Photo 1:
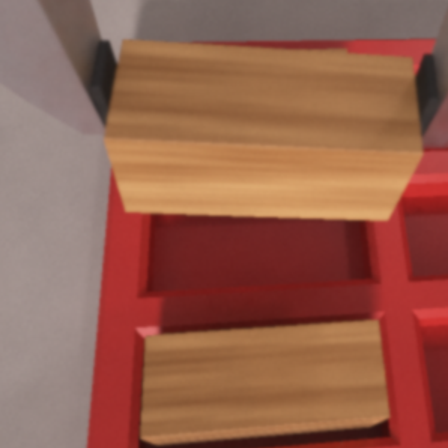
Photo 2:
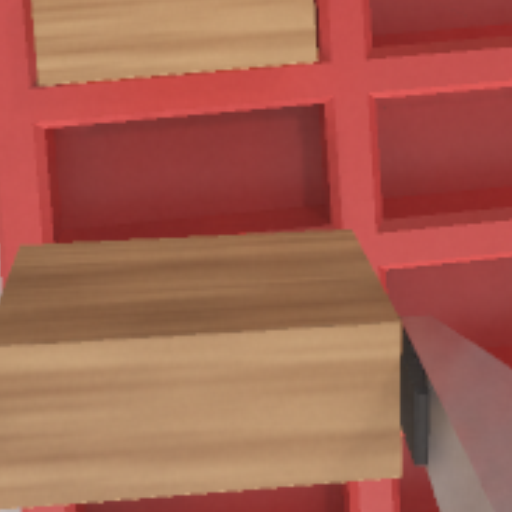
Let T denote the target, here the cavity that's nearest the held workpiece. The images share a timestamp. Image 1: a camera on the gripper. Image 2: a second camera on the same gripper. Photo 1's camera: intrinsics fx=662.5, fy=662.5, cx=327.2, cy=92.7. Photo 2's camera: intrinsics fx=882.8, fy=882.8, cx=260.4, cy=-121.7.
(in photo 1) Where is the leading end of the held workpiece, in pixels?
(261, 171)
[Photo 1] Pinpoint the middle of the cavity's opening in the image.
(260, 233)
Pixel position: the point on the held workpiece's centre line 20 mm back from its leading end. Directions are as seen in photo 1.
(266, 124)
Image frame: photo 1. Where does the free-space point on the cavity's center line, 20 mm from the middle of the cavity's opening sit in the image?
(260, 207)
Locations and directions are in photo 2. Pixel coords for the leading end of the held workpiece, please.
(189, 300)
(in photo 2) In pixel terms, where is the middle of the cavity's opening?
(190, 181)
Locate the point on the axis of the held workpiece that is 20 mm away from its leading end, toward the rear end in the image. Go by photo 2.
(194, 368)
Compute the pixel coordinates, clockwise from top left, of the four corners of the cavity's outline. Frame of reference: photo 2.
(42, 131), (325, 105), (333, 229), (53, 257)
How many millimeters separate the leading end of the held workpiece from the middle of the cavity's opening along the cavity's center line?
46.1 mm
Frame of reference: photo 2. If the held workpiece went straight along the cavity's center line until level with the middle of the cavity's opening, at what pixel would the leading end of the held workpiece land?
(190, 187)
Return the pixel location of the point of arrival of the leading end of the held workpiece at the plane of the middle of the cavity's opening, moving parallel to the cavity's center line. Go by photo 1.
(260, 238)
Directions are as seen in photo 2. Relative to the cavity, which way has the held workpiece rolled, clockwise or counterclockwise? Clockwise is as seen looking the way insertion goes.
Clockwise
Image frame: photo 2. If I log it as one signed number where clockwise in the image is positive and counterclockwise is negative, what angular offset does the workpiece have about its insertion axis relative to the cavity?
4°
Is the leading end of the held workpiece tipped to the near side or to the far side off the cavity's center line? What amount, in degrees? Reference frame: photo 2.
Far side, 3°
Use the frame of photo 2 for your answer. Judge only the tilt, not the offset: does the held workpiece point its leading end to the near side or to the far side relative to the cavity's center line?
Far side
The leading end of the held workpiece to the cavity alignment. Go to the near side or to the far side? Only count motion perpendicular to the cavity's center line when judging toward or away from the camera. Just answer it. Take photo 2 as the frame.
Near side
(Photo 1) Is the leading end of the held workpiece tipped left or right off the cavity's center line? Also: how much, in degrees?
Left, 2°
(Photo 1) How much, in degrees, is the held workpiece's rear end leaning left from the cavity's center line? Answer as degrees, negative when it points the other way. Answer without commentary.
-2
